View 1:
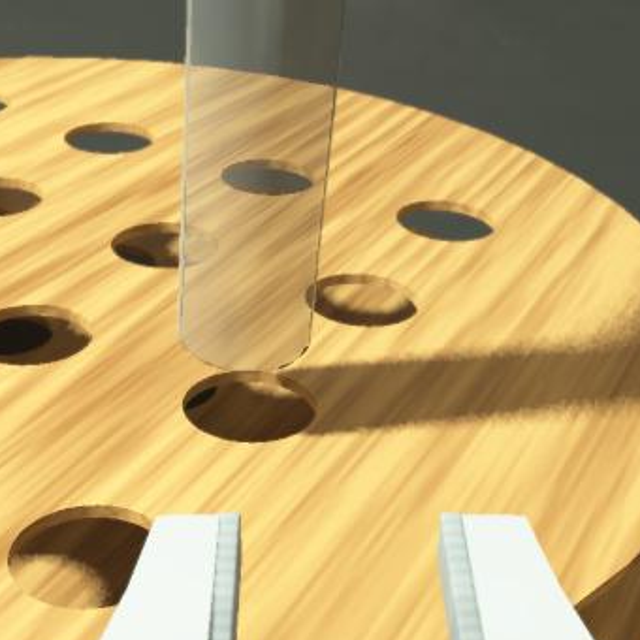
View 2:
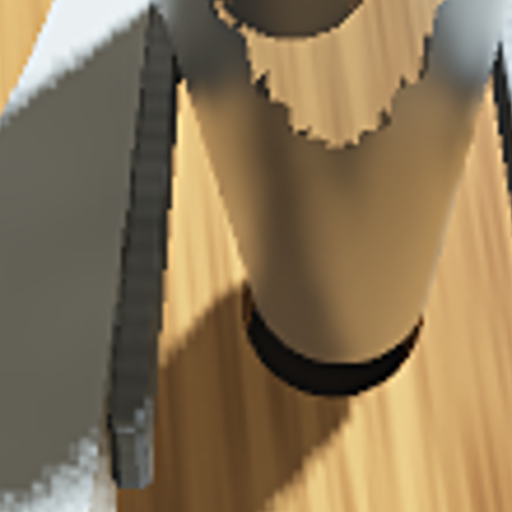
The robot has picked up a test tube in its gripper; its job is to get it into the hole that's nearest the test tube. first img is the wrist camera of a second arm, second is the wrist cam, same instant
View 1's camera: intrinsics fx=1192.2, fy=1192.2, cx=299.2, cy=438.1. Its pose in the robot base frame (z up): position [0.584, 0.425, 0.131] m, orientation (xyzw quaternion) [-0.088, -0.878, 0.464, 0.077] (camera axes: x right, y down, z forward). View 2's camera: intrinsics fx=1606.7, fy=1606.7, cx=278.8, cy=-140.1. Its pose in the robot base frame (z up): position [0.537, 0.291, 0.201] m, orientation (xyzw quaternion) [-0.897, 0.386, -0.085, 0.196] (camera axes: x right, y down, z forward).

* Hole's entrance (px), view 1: (249, 404)
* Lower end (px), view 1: (243, 341)
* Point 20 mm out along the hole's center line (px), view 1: (255, 256)
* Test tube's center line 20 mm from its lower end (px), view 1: (254, 182)
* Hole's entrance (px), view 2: (332, 301)
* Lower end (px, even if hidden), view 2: (340, 270)
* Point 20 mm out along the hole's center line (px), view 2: (340, 259)
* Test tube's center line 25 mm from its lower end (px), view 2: (339, 206)
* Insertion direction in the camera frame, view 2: [0.00, 0.42, 0.91]
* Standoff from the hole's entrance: 9.3 mm
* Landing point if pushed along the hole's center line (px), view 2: (337, 289)
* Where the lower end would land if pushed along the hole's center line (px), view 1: (241, 407)

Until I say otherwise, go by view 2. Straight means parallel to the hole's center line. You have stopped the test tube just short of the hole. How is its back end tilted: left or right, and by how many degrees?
Left, 2°

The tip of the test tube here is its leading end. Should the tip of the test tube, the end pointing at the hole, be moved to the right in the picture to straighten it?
No

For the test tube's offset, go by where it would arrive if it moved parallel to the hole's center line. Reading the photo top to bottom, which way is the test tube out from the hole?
Toward the top

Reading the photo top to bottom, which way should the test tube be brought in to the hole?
Toward the bottom
